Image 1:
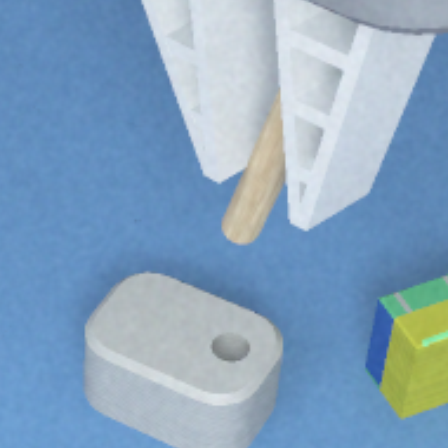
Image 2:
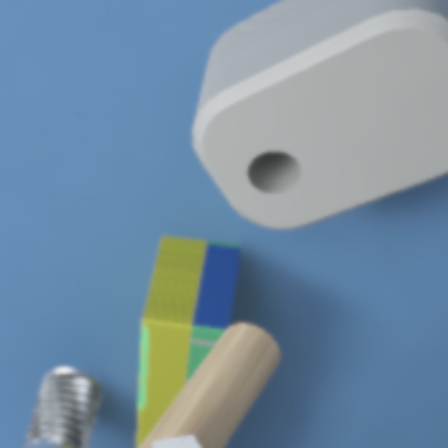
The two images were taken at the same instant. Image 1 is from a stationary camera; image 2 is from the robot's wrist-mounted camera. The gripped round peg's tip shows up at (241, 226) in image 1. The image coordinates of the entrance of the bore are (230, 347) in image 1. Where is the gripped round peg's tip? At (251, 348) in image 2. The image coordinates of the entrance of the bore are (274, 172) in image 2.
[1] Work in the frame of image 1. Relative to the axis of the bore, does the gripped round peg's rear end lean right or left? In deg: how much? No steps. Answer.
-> 8.4 degrees right
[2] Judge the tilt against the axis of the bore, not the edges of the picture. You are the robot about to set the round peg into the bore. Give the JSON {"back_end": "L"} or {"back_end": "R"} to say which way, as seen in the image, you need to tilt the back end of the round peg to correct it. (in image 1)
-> {"back_end": "L"}
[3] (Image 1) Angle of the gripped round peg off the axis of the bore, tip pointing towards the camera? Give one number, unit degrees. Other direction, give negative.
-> -19.1
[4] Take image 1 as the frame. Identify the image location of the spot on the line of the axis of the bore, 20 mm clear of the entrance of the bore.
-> (237, 283)
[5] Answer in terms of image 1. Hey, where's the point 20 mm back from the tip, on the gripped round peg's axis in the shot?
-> (261, 182)
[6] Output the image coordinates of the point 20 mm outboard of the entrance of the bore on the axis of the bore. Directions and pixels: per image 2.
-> (263, 260)
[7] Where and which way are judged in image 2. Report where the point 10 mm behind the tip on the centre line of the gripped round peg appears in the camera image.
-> (216, 398)
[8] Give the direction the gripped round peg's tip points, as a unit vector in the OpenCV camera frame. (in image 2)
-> [0.54, -0.64, 0.55]
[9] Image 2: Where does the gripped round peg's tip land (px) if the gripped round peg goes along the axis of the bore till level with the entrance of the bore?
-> (273, 168)
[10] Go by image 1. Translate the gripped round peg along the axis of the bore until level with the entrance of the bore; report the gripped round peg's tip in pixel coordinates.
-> (228, 349)
